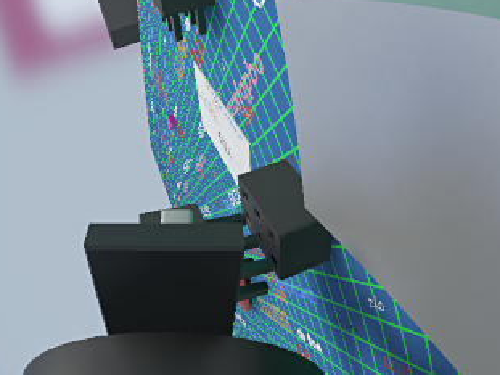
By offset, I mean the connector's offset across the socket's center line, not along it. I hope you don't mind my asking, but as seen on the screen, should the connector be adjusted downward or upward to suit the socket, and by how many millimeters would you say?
Upward, 8.3 mm
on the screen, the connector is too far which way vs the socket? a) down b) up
a
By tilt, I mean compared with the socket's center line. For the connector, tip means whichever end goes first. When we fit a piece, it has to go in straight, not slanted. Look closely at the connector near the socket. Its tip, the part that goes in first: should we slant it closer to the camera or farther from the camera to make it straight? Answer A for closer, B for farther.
A
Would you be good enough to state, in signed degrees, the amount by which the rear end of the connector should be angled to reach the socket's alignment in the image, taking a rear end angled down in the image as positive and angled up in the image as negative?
+7°
